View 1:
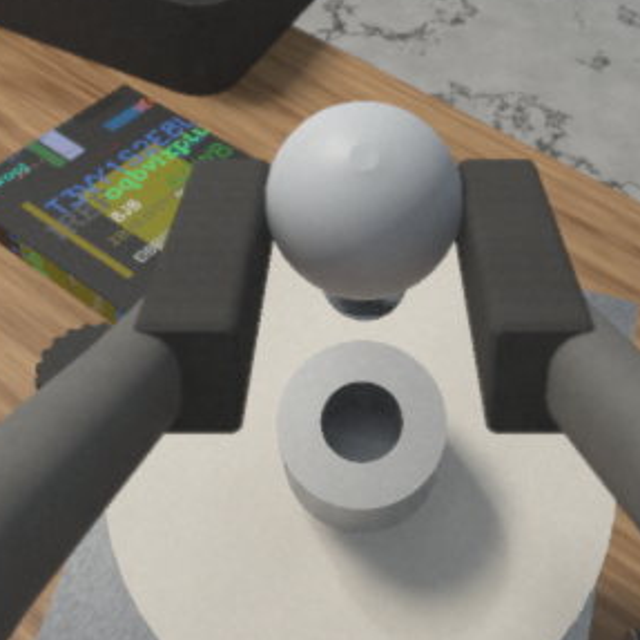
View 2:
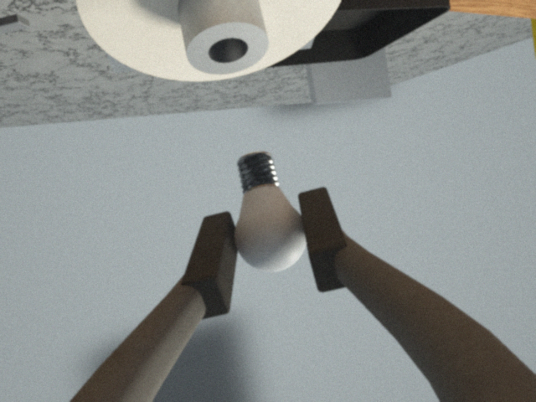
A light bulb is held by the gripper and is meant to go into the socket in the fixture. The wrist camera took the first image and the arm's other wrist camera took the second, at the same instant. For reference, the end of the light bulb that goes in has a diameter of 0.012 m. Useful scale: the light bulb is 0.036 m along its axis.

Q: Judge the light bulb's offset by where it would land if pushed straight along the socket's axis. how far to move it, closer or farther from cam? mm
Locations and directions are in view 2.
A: closer, 8.3 mm
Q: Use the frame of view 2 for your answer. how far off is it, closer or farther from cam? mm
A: farther, 8.3 mm
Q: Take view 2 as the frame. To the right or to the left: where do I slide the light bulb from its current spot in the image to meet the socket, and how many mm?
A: To the left, 0.7 mm
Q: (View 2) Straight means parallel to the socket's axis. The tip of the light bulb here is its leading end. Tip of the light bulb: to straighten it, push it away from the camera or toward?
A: Toward
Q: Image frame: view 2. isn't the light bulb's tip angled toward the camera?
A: no
